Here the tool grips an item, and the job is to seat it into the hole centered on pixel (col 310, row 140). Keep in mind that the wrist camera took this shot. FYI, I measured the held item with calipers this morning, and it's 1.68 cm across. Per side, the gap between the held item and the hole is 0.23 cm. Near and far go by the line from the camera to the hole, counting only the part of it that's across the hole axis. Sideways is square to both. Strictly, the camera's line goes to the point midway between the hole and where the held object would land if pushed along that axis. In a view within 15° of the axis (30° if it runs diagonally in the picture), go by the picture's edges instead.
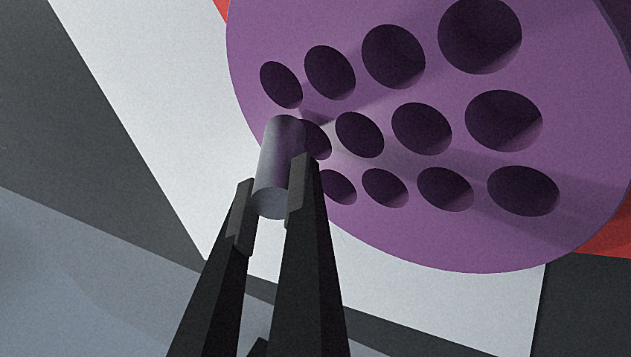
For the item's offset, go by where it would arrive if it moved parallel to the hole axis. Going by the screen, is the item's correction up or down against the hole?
The correction is down on the screen.
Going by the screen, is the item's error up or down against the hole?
The error is up on the screen.
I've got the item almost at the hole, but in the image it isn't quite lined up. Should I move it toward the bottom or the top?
bottom
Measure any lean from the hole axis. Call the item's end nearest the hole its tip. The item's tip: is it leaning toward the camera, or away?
away
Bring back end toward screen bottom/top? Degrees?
Toward screen top, 23°
